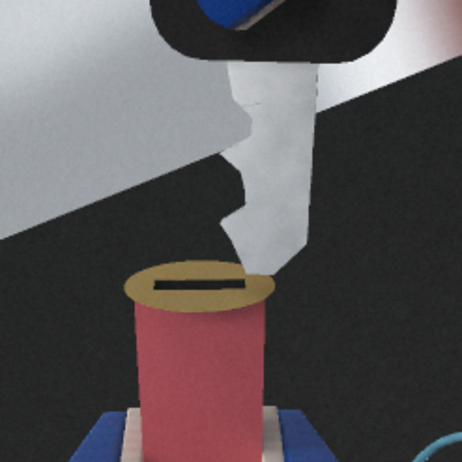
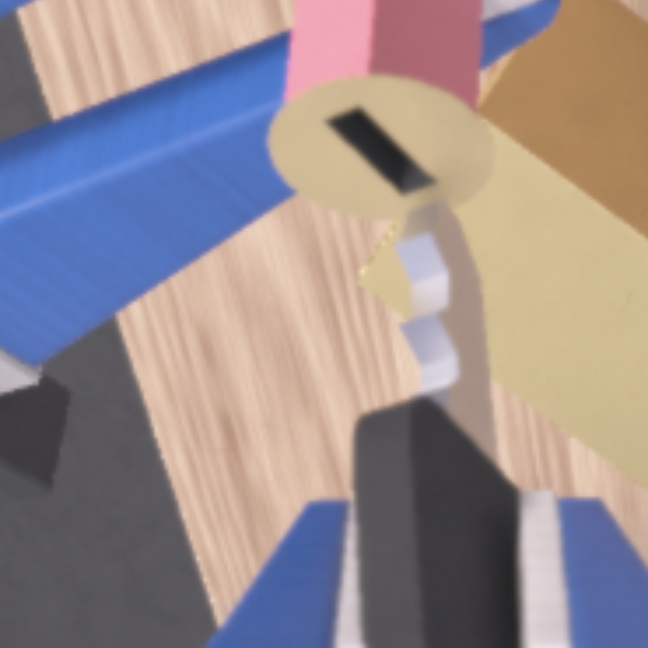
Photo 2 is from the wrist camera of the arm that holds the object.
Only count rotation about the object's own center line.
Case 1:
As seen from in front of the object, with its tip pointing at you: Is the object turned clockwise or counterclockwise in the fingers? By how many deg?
clockwise, 24°
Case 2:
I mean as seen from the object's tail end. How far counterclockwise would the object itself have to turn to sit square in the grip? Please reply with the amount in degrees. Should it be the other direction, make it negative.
-24
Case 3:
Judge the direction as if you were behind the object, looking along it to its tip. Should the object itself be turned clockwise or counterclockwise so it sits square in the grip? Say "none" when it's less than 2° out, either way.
clockwise
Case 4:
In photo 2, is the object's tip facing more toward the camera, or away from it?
away
